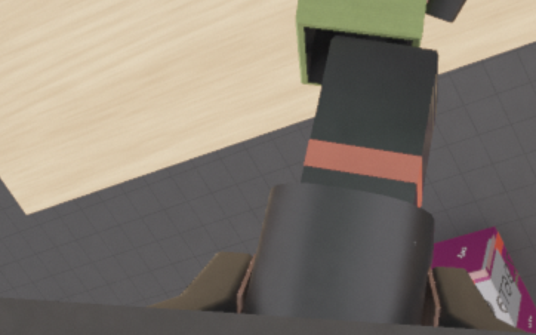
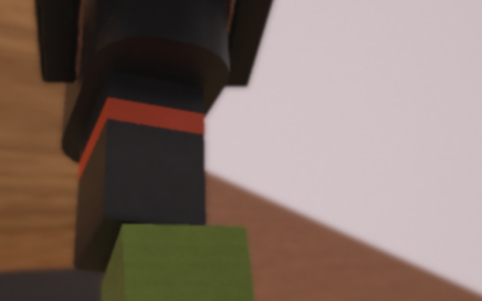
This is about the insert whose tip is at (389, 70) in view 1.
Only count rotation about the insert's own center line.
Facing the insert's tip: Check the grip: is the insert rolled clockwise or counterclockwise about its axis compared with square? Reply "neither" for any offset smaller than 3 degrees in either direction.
clockwise
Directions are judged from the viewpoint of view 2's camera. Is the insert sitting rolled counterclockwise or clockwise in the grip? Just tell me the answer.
clockwise
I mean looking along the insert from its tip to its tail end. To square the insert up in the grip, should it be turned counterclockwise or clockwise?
counterclockwise
